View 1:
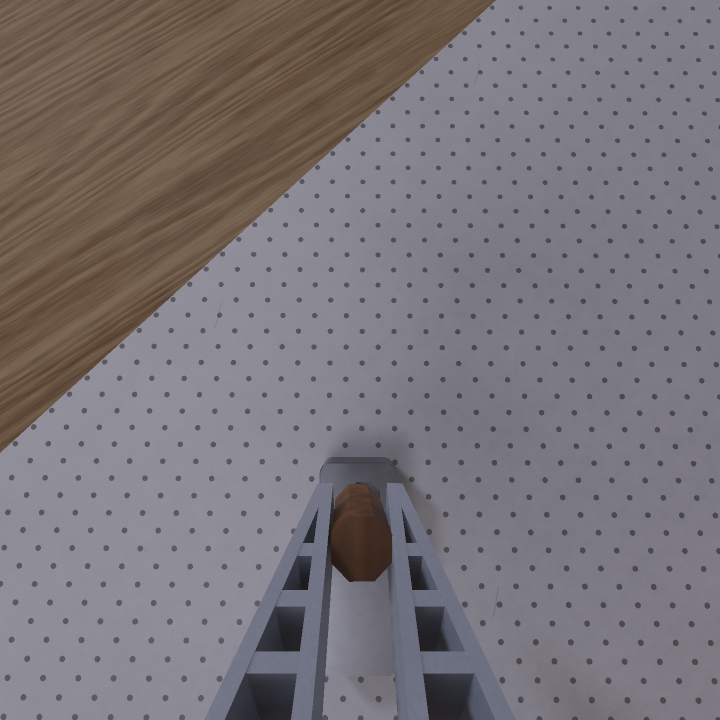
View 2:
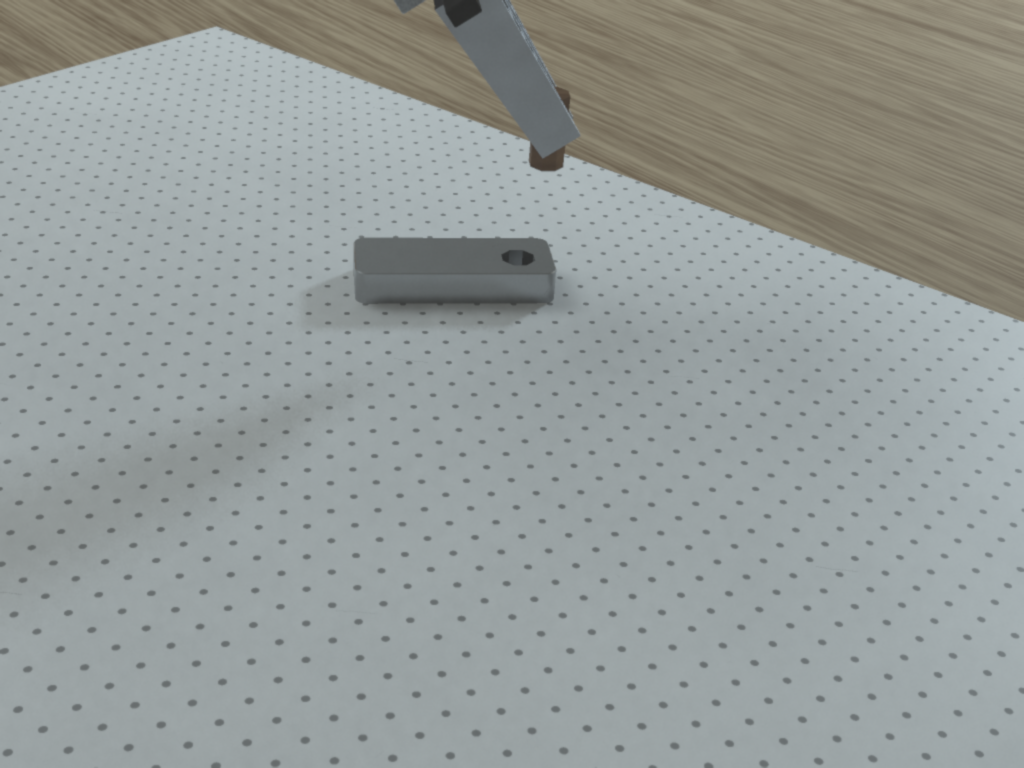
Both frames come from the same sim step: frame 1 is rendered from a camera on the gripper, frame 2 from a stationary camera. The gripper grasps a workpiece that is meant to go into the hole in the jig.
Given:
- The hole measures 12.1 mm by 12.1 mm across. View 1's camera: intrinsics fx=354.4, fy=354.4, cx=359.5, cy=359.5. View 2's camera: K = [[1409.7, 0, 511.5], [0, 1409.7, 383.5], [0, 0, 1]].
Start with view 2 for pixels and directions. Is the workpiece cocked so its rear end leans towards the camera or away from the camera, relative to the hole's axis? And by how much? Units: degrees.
2° towards

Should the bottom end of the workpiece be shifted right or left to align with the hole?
left

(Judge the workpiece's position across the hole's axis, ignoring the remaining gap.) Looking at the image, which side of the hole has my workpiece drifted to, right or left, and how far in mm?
Right, 7 mm

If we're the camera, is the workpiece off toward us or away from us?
away from us

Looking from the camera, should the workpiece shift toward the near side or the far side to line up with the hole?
Near side

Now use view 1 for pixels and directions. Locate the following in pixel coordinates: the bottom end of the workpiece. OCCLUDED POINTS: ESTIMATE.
x=357, y=507

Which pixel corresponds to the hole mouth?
x=363, y=498

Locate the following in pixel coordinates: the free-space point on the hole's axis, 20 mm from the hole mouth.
x=364, y=516

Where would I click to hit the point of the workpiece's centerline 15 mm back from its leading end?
x=359, y=526

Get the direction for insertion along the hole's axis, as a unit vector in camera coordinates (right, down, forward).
[0.00, 0.11, 0.99]

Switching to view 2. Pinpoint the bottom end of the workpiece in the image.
x=545, y=164

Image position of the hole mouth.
x=518, y=257

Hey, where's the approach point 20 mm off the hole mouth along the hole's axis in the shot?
x=521, y=208

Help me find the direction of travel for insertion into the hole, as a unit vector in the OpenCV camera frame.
[-0.06, 0.84, 0.53]

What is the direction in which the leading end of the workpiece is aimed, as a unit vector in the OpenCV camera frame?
[-0.07, 0.82, 0.56]

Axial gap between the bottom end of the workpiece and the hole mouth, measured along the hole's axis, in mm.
36 mm

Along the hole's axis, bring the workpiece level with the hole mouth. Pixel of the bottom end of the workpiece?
x=538, y=255

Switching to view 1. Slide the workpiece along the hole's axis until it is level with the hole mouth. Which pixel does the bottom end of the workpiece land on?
x=358, y=477
